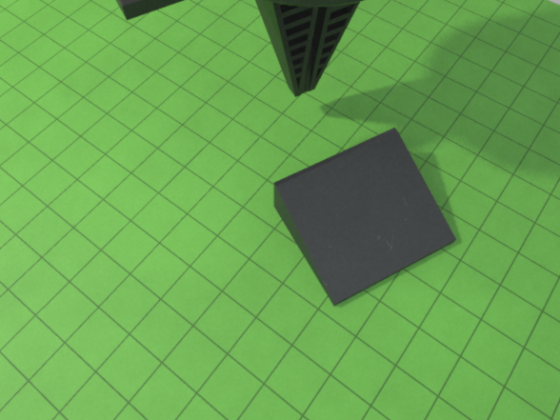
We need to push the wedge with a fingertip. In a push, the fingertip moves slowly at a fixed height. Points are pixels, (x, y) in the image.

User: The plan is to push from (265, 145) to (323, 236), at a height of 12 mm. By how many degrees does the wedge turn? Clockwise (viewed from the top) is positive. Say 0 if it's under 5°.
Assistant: -38
